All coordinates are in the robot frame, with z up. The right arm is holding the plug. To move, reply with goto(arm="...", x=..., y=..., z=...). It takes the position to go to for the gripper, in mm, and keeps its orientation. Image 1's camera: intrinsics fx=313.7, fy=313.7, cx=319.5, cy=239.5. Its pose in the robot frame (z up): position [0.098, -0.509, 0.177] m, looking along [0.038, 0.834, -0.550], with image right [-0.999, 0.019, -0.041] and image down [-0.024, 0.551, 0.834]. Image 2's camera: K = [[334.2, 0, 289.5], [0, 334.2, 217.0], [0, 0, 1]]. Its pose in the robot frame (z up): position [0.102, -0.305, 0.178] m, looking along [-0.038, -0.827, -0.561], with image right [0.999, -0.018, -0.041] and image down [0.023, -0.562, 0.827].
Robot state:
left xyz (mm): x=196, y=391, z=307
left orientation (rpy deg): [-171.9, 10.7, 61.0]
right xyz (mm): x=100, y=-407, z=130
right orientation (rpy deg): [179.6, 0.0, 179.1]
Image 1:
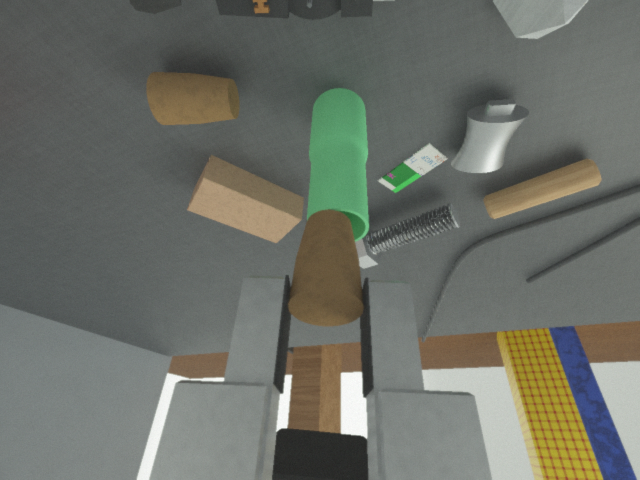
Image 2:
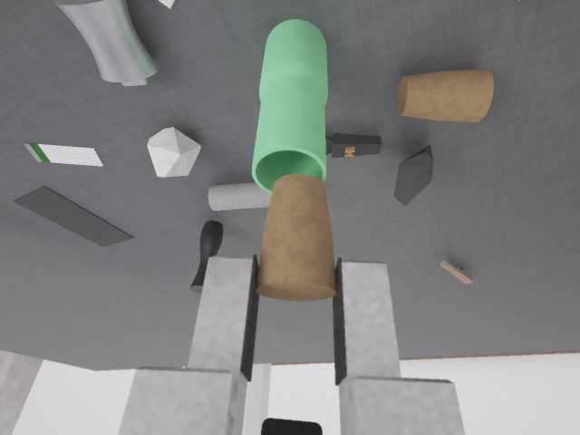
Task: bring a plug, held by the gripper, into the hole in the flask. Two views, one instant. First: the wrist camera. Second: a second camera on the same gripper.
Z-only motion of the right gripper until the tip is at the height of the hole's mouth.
goto(arm="right", x=100, y=-407, z=128)
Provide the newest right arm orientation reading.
[179.6, 0.0, 179.1]
